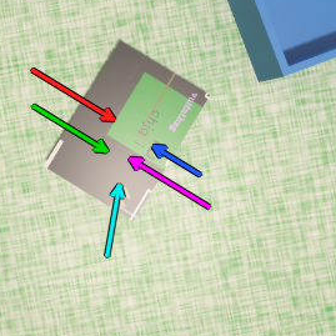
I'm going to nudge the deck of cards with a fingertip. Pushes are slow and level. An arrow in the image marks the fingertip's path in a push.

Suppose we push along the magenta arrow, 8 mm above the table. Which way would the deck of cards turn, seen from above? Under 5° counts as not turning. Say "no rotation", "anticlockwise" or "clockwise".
clockwise
